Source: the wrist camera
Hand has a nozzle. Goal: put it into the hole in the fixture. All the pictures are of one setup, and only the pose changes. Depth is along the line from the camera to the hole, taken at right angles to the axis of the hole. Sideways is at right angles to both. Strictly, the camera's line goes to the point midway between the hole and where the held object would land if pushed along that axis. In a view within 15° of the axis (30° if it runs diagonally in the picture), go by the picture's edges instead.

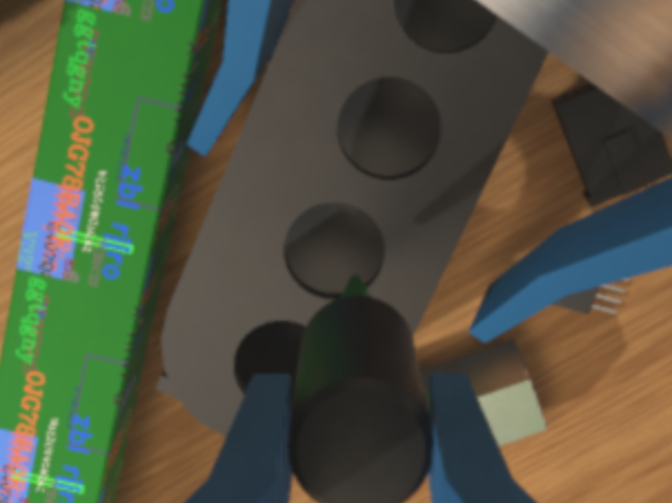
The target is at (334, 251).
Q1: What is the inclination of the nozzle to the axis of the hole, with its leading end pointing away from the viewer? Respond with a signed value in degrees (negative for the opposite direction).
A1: +4
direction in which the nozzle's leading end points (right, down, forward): [-0.01, -0.22, 0.98]
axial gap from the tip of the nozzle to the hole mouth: 12 mm

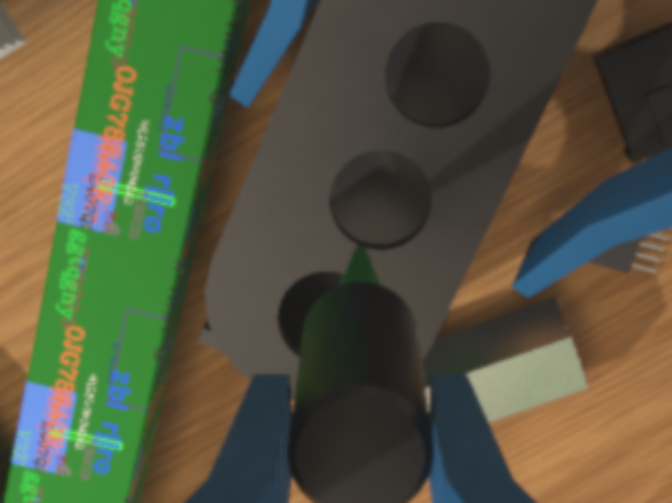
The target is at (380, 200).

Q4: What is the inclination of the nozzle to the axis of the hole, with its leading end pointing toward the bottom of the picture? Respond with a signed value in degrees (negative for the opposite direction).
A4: 0
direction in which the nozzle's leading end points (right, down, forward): [0.00, -0.28, 0.96]

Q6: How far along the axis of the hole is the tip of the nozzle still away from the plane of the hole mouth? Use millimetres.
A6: Can't tell exactly from nearly end-on: roughly 0 to 18 mm. A look from the side would settle it.

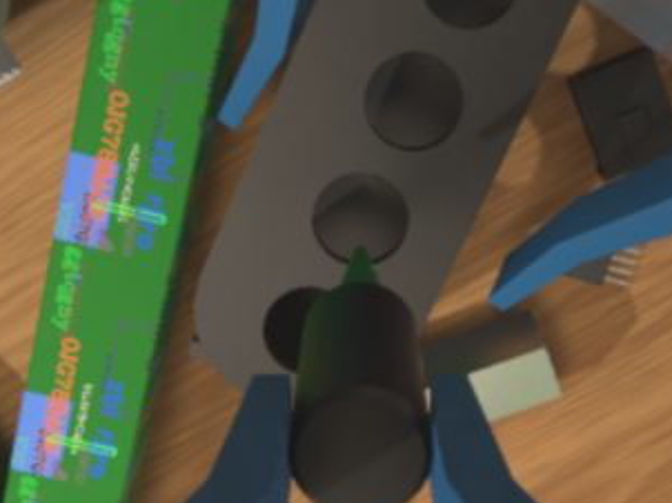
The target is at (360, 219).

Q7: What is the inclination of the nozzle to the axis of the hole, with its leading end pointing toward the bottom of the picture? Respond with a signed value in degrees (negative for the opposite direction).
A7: 0
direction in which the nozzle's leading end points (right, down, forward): [0.00, -0.28, 0.96]

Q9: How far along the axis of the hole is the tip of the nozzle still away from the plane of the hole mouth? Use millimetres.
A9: Can't tell exactly from nearly end-on: roughly 5 to 29 mm. A look from the side would settle it.

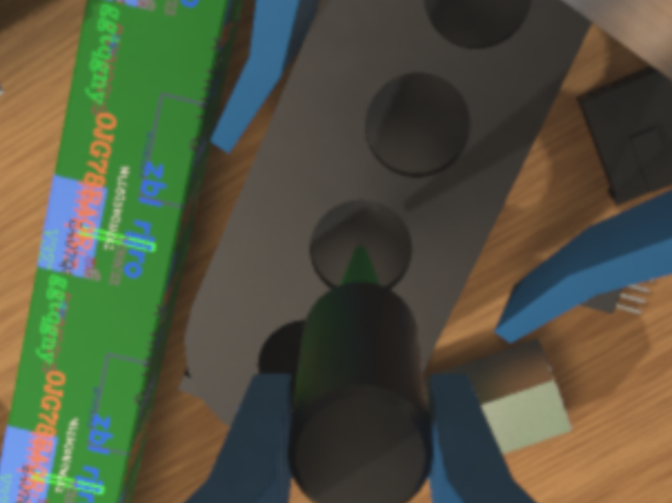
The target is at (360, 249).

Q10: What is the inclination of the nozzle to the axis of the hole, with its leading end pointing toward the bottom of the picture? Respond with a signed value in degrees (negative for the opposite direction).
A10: 0
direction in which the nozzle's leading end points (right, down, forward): [0.00, -0.28, 0.96]
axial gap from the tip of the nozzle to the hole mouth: 9 mm

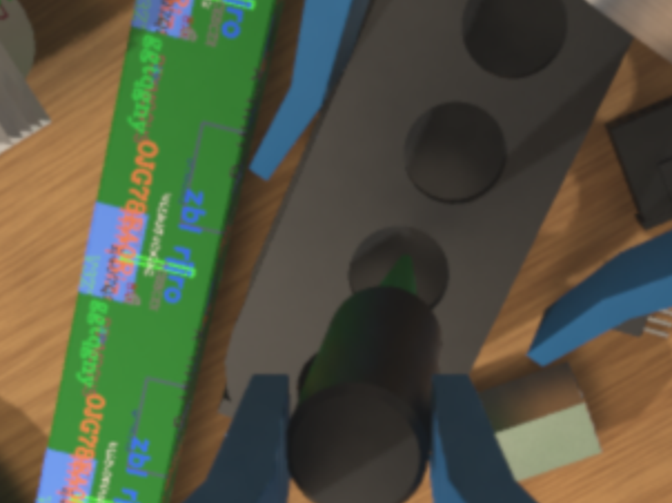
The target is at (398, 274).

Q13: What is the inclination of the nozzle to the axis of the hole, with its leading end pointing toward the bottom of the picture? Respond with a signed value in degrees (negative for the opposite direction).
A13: 0
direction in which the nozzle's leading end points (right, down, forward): [0.10, -0.26, 0.96]
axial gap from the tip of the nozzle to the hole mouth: 12 mm

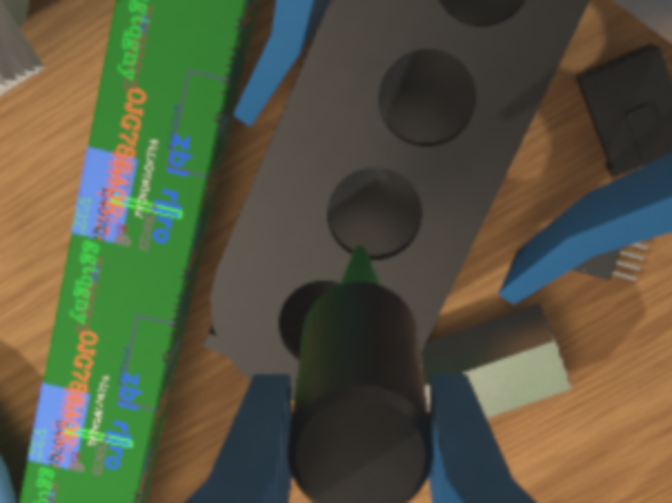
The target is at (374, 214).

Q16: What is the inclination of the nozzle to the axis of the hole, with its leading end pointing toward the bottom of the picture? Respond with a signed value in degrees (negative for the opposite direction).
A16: 0
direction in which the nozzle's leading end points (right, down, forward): [0.00, -0.28, 0.96]

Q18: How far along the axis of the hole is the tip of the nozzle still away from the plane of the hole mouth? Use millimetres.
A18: Can't tell exactly from nearly end-on: roughly 9 to 33 mm. A look from the side would settle it.

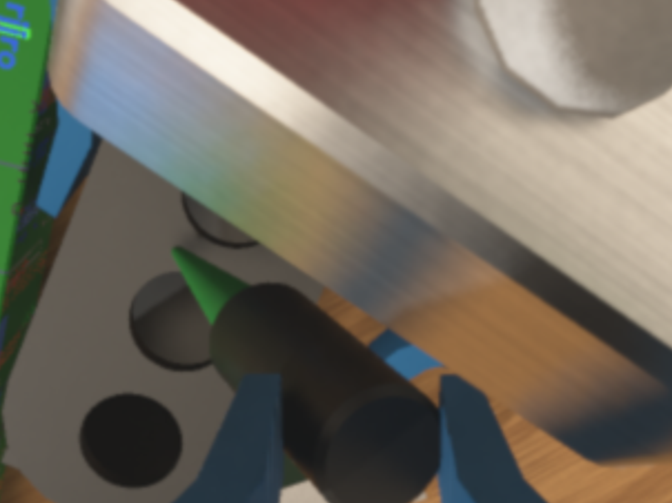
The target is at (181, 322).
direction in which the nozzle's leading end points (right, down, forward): [-0.40, -0.28, 0.87]
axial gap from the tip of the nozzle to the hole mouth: 3 mm

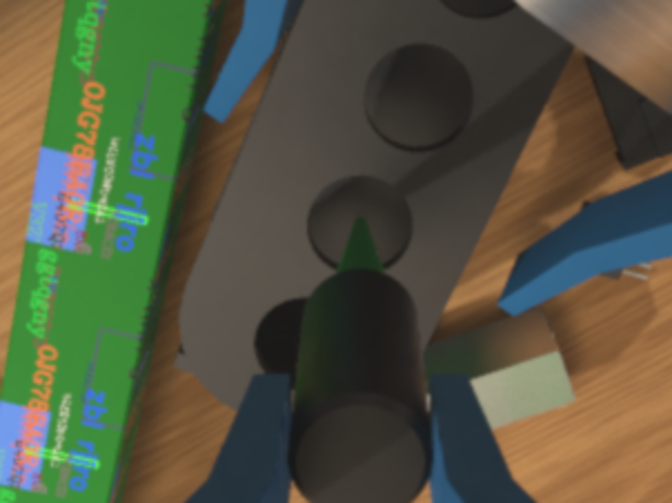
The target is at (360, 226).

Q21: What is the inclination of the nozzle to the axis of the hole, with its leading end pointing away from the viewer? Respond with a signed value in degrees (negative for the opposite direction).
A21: 0
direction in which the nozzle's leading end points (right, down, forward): [0.00, -0.35, 0.94]
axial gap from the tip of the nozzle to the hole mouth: 3 mm
